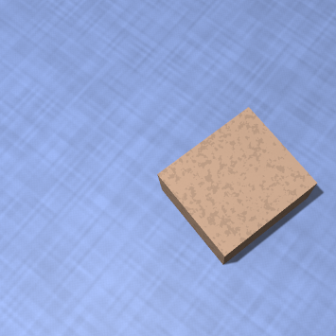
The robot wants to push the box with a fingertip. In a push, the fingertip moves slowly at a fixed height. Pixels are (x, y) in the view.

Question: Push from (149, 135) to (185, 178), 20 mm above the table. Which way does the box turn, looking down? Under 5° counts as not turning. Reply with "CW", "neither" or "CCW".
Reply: CCW
